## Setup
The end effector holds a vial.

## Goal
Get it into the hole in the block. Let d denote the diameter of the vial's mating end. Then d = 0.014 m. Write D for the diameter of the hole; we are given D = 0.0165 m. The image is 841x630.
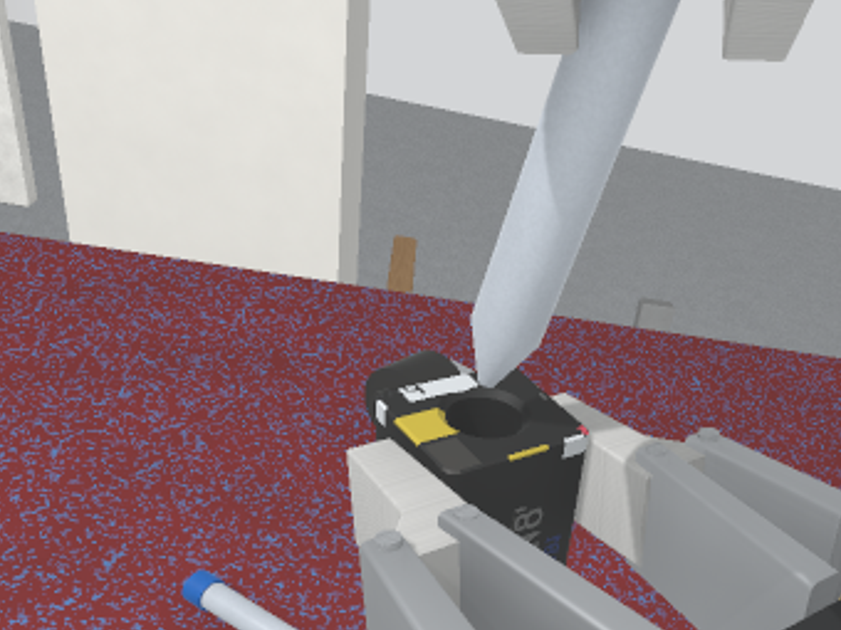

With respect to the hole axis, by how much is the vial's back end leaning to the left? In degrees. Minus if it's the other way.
-14

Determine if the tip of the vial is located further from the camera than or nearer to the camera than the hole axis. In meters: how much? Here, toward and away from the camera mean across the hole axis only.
Nearer, 0.004 m

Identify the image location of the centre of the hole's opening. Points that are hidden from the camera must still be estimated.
(485, 411)

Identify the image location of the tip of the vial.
(486, 382)

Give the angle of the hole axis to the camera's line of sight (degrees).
57°

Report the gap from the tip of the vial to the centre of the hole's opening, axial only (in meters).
0.009 m

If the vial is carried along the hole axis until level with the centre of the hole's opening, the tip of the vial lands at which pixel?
(483, 421)

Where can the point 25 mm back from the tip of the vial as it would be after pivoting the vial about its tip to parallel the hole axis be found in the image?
(496, 264)
